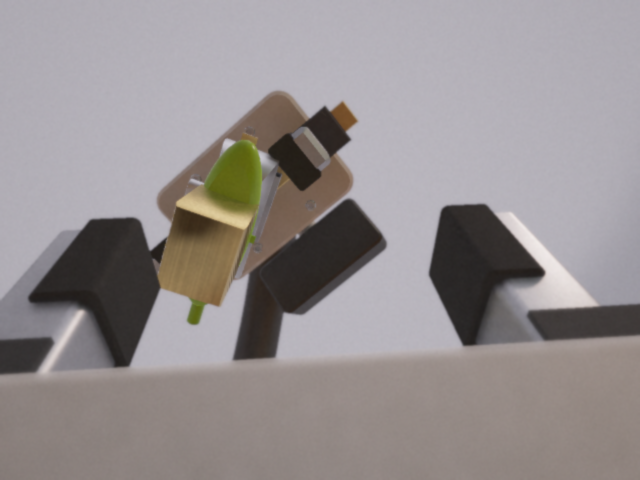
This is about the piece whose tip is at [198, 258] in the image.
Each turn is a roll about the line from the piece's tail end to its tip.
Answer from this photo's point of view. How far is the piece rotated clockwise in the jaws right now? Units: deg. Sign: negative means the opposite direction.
-30.1
